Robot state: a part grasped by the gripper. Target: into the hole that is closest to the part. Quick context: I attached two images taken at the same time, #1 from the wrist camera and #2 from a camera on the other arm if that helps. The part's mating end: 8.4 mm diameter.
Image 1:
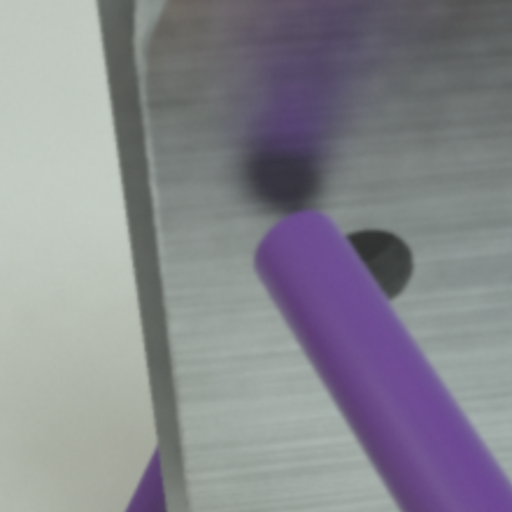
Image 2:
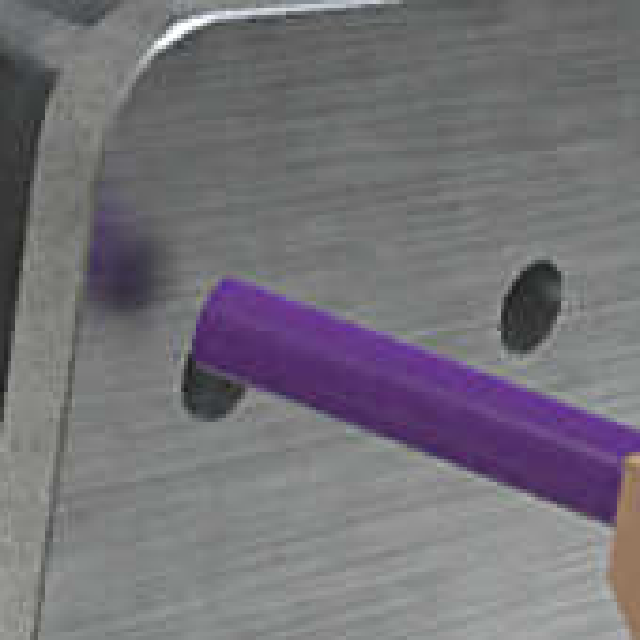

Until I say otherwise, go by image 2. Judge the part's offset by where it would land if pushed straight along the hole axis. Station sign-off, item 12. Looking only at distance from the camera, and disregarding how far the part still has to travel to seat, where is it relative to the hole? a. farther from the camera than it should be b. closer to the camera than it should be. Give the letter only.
b
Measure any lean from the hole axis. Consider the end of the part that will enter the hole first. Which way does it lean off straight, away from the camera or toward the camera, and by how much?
Toward the camera, 15.9°
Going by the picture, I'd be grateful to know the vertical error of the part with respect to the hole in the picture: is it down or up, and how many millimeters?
Up, 3.9 mm
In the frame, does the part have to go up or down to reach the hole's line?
It has to go down in the frame.
